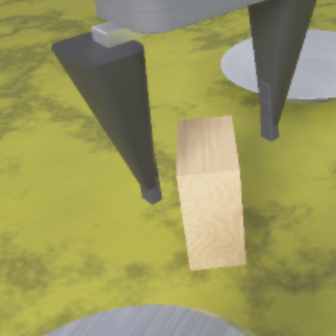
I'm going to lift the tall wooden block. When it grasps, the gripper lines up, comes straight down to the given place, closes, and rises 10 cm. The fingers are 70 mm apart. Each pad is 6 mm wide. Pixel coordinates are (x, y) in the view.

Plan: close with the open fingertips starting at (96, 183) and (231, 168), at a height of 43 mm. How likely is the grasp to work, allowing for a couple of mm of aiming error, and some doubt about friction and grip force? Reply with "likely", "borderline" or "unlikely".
unlikely
